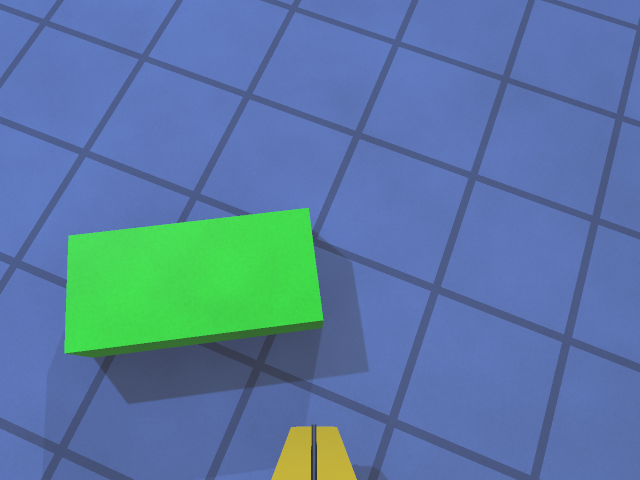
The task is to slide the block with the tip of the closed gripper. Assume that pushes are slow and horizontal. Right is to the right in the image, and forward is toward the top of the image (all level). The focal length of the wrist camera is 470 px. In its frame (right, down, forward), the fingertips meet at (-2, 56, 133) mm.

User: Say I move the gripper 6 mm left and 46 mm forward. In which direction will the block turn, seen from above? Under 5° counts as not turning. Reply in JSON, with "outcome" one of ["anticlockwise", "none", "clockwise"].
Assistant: {"outcome": "anticlockwise"}

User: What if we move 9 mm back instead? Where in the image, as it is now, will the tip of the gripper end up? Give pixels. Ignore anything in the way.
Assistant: (313, 471)
